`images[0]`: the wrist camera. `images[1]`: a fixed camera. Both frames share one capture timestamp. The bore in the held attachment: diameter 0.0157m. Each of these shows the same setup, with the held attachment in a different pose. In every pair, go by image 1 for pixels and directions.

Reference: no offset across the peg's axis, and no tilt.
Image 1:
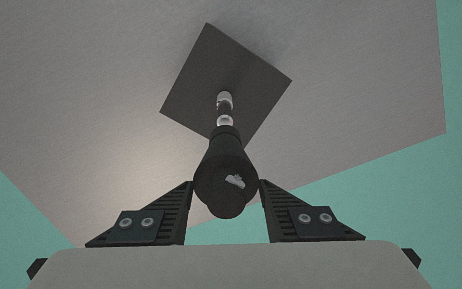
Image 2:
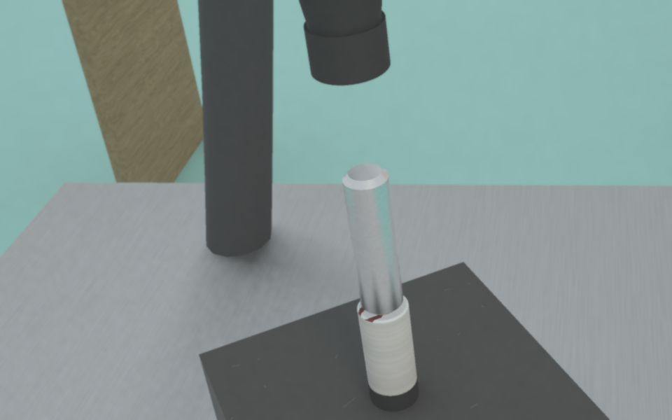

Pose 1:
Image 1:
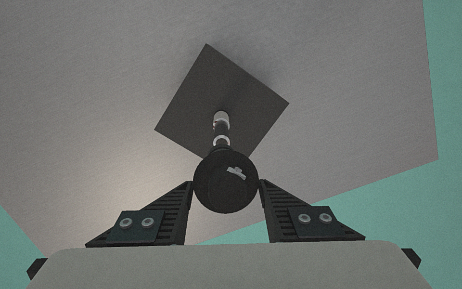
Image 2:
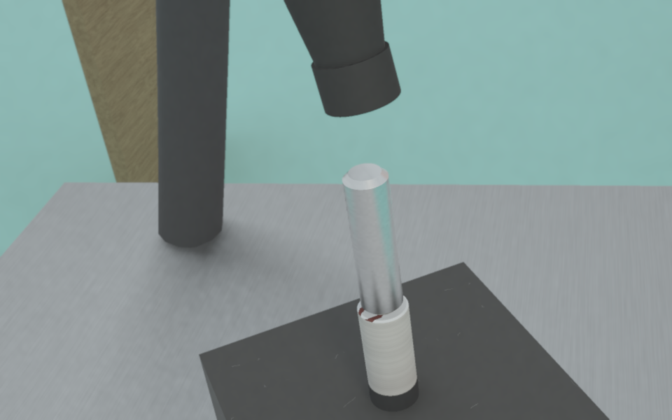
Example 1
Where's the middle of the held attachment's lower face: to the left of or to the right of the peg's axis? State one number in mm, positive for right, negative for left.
0

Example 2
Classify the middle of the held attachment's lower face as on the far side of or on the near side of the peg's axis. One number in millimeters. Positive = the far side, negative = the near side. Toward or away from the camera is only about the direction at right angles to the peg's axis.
3
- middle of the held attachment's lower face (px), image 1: (221, 158)
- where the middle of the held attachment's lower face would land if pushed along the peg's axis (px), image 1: (221, 147)
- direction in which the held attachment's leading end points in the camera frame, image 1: [-0.07, -0.16, 0.98]

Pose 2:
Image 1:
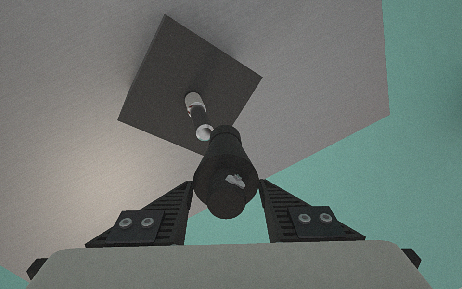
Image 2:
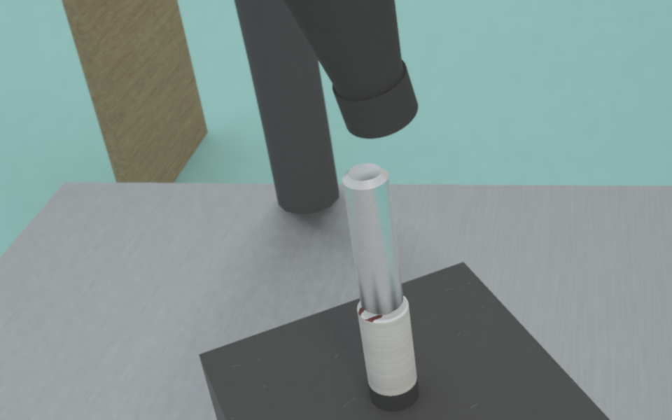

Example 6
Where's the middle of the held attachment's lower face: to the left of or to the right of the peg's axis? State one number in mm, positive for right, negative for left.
12
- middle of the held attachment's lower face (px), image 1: (225, 139)
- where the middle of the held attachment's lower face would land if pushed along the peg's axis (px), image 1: (221, 131)
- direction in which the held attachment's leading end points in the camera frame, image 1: [-0.03, -0.42, 0.91]

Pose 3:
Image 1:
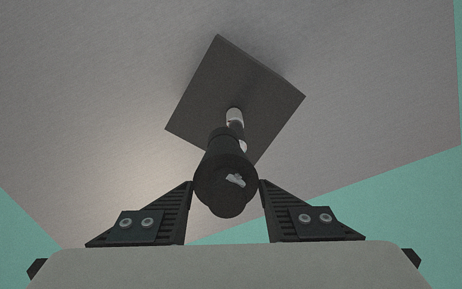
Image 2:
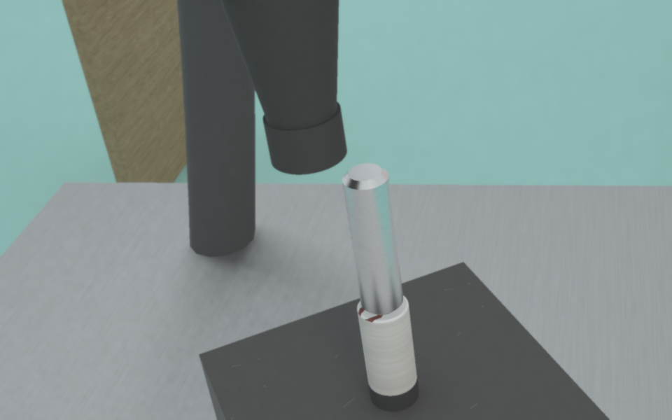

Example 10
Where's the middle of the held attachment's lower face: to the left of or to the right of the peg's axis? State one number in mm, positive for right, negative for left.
-11

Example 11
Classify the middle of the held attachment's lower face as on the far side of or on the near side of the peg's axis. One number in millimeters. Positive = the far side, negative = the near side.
-12
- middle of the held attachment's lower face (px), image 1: (223, 141)
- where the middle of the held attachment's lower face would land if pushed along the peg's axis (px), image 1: (223, 136)
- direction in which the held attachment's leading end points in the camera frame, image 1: [-0.05, -0.39, 0.92]

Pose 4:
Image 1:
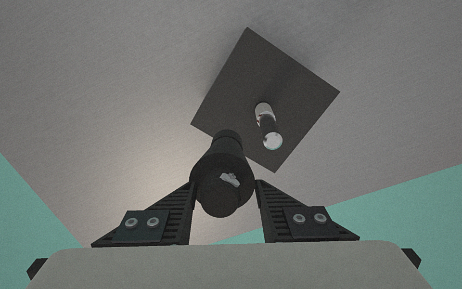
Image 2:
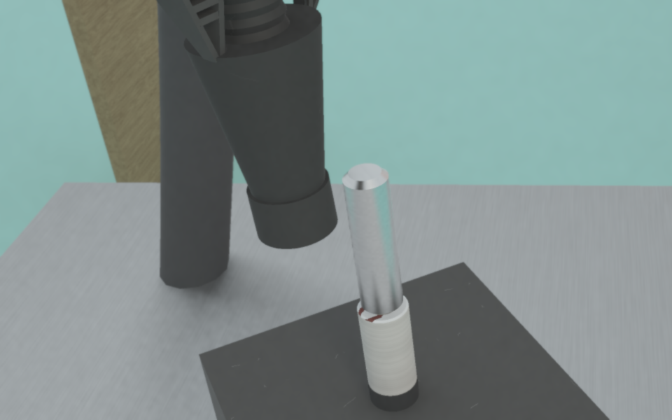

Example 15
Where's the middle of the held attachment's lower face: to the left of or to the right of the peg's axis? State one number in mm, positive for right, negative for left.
-35
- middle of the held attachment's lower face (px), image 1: (227, 143)
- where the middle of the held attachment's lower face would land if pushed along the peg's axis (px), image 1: (227, 143)
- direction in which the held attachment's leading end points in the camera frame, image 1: [0.03, -0.36, 0.93]

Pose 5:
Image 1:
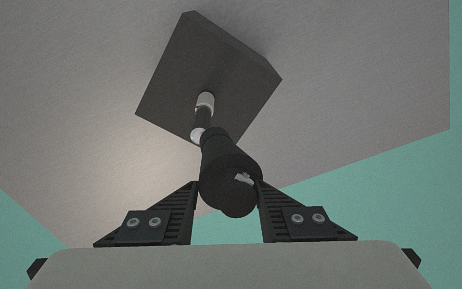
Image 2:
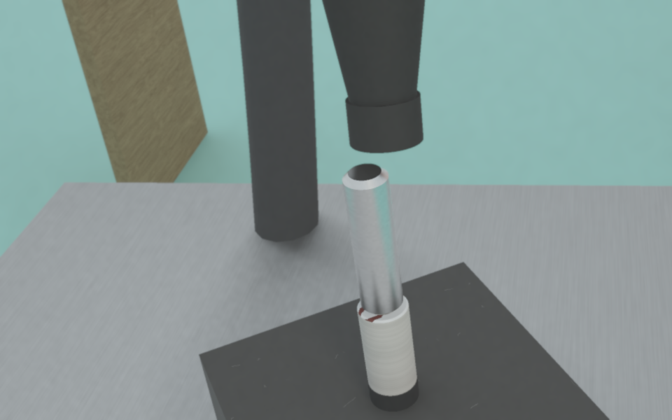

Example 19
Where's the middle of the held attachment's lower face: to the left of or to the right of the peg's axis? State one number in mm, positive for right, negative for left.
12
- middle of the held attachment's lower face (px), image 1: (214, 141)
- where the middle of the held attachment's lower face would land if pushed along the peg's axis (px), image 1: (215, 138)
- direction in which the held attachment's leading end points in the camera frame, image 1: [-0.20, -0.39, 0.90]
